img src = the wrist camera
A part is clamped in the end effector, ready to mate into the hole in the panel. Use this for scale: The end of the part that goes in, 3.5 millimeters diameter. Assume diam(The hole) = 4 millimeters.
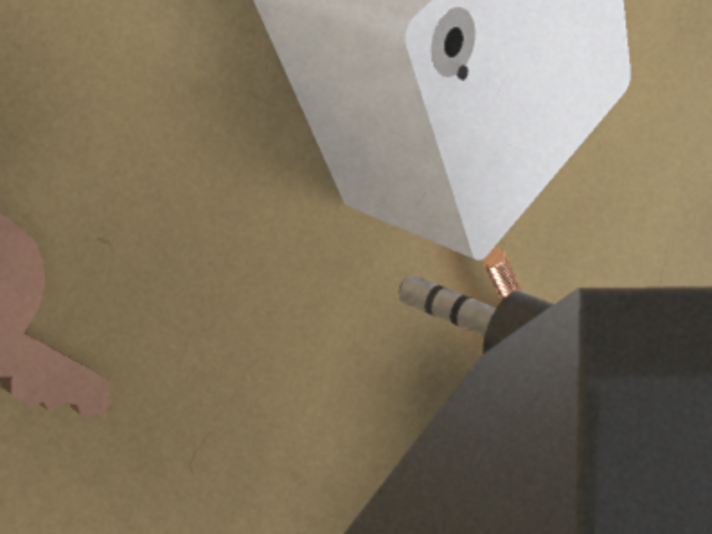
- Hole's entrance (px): (453, 42)
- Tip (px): (405, 287)
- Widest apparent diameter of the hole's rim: 31 px
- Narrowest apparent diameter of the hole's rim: 19 px
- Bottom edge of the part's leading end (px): (401, 297)
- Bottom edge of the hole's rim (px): (448, 57)
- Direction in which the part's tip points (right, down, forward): [-0.86, -0.31, 0.40]
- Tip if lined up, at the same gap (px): (523, 62)
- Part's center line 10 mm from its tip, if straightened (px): (472, 318)
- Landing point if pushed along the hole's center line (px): (336, 256)
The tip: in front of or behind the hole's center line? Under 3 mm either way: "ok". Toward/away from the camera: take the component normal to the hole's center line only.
In front
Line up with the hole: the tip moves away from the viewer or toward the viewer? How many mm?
8 mm away
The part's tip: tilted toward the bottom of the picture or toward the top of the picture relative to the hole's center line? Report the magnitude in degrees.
1° down
